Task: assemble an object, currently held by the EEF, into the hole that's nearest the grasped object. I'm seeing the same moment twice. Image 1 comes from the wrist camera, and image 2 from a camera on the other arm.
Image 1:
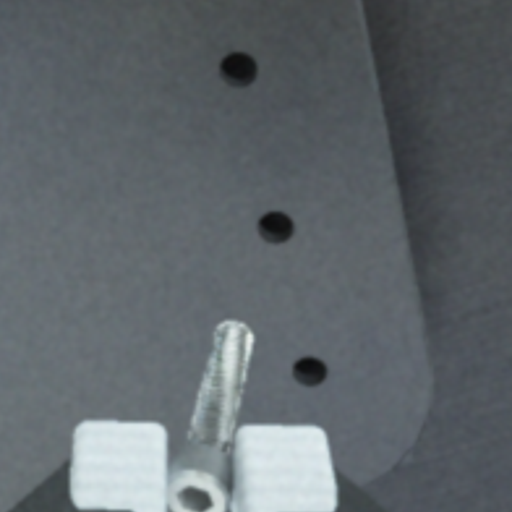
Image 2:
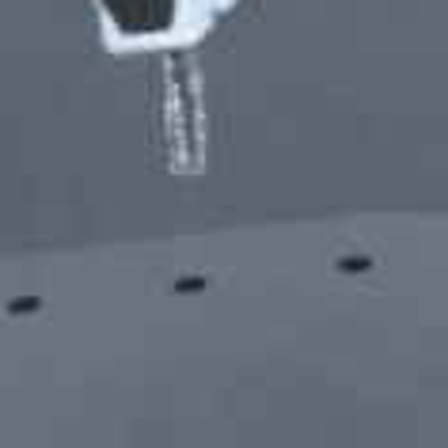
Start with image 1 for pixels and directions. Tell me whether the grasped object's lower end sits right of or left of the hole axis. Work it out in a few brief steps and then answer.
Leading end at (234, 335), hole at (275, 227)
Gap along the axis ≈ 13.0 mm
Pushed straight in, it lands at (240, 248)
Its miss has a component of 34.3 px left
Scale that way ≈ 11.51 px/mm
Offset = 34.3 / 11.51 = 3.0 mm
So: Left
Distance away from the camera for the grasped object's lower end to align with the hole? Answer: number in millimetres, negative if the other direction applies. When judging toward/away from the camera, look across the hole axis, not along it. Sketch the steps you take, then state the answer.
Image 1: leading end at (234, 335), hole at (275, 227)
Image 2: leading end at (188, 168), hole at (190, 284)
Let g be the gap along the axis, d the offset away from image 1's camera, and s the offset to the right in image 1
s ≈ -3.0 mm
In image 1 it looks 8.4 mm out along the axis: 0.51 g + 0.86 d + 0.02 s = 8.4
In image 2 it looks 9.9 mm out along the axis: 0.89 g - 0.13 d + 0.43 s = 9.9
Solving: g = 12.9 mm, d = 2.2 mm
So: -2.2
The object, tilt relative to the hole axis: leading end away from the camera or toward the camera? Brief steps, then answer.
Leading end at (234, 335)
10 mm back along its center line: (212, 427)
If it were straight, that would be at (228, 418)
The difference has a component of 11.0 px away from the camera
At about 11.51 px/mm, that's 11.0 / 11.51 = 1.0 mm
Its rear end leans asin(1.0 / 10) = 6° that way, so its leading end points toward the camera
So: Toward
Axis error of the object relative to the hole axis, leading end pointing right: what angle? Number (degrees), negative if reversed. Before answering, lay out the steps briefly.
Leading end at (234, 335)
10 mm back along its center line: (212, 427)
If it were straight, that would be at (228, 418)
The difference has a component of 15.5 px left
At about 14.1 px/mm, that's 15.5 / 14.1 = 1.1 mm
Its rear end leans asin(1.1 / 10) = 6° that way, so its leading end points right
So: 6
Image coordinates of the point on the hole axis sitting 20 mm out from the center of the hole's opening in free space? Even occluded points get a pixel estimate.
(272, 369)
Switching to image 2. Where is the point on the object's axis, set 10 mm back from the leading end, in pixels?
(182, 64)
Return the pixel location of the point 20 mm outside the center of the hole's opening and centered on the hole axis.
(160, 79)
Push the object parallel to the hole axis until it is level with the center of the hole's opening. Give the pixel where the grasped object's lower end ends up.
(207, 300)
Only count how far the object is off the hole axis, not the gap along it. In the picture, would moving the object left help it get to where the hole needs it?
Yes
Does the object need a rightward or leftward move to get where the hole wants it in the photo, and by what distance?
Leftward, 1.3 mm
